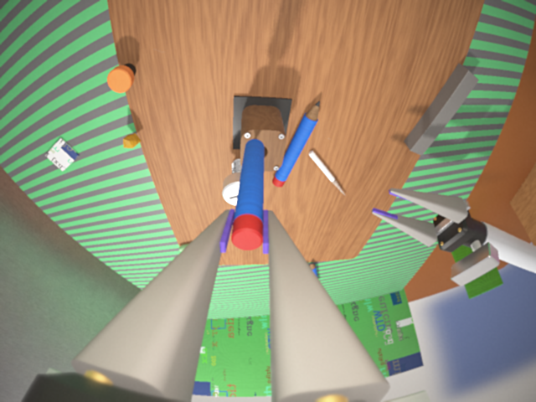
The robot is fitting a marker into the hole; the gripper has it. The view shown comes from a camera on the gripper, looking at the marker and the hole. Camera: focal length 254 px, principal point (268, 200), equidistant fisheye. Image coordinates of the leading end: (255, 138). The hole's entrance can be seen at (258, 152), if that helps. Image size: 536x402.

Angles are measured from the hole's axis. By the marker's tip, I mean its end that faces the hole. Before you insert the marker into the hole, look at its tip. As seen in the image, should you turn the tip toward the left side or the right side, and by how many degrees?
The left side, 3 degrees
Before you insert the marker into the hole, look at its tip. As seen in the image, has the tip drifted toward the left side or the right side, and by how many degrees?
The right side, 3 degrees
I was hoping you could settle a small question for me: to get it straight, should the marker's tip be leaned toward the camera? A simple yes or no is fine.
Yes
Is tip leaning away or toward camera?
away
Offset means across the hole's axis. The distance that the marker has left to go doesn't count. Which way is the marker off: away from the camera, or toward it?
toward
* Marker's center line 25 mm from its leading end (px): (254, 150)
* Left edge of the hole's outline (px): (249, 153)
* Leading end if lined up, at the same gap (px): (258, 152)
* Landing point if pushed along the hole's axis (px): (255, 137)
